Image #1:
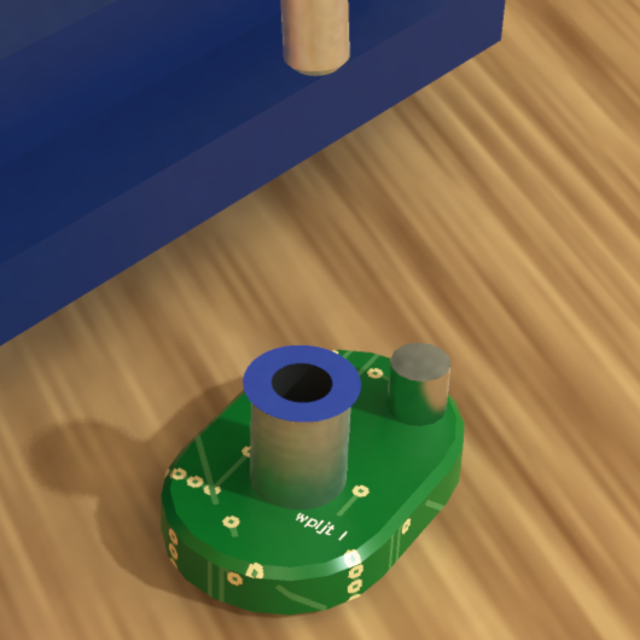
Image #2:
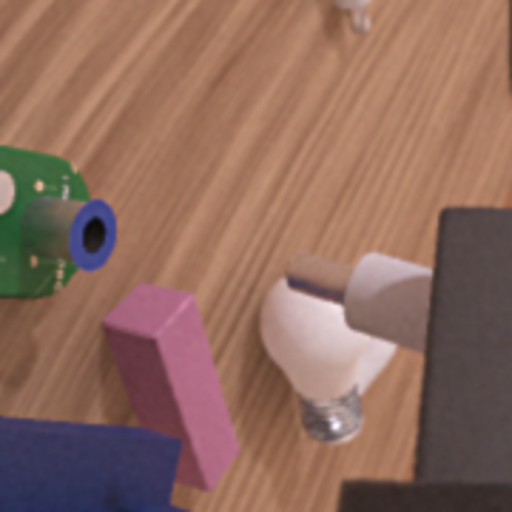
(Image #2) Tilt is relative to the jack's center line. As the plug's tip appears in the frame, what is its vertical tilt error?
Tip tilted up
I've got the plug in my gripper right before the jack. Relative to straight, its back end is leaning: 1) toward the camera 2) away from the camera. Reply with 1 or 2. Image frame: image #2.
1
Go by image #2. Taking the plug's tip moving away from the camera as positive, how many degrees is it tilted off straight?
2°
